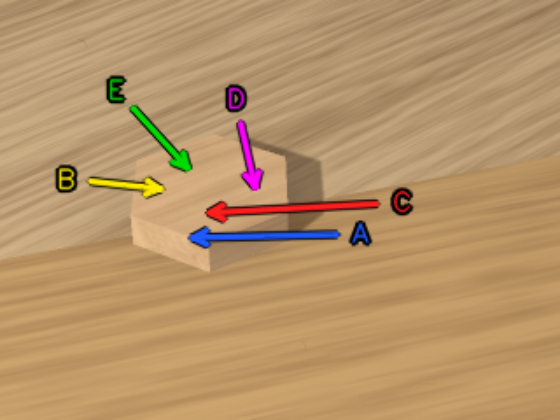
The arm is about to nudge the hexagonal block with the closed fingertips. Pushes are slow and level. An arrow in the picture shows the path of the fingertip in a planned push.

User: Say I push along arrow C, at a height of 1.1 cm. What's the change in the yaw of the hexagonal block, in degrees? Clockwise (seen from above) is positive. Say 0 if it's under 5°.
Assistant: 27

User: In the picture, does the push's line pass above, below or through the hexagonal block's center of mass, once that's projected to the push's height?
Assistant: Below it

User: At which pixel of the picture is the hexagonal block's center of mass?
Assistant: [211, 199]

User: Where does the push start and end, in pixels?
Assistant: From [376, 203] to [209, 212]
